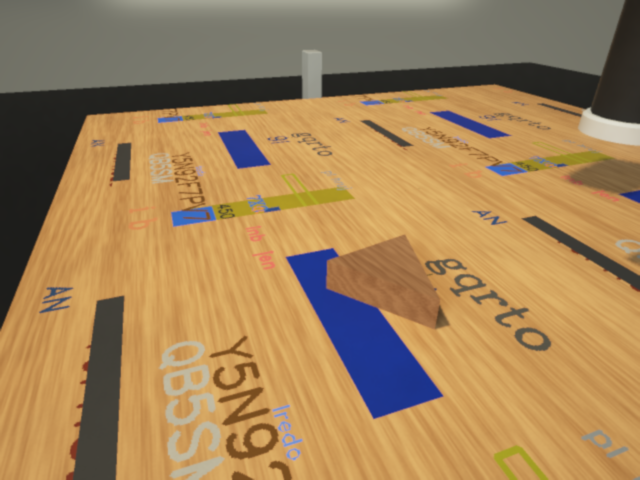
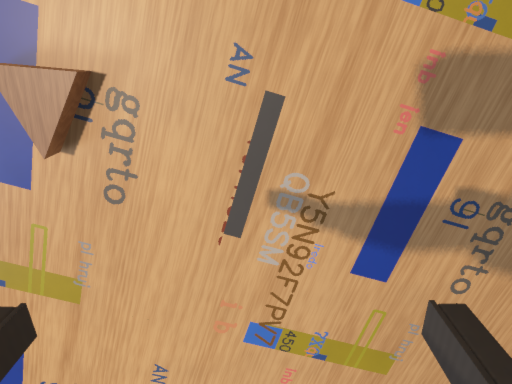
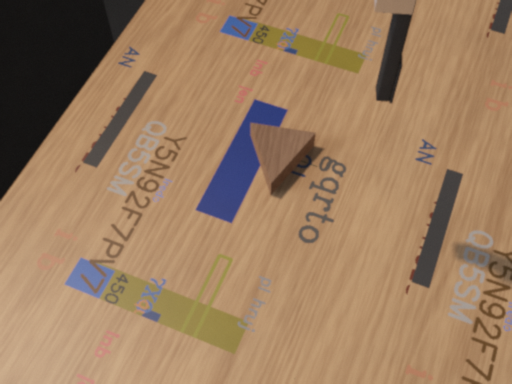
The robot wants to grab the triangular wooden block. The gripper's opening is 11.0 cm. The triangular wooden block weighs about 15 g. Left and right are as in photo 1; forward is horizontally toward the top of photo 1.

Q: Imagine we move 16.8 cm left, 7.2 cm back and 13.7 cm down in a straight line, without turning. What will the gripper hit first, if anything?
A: The triangular wooden block
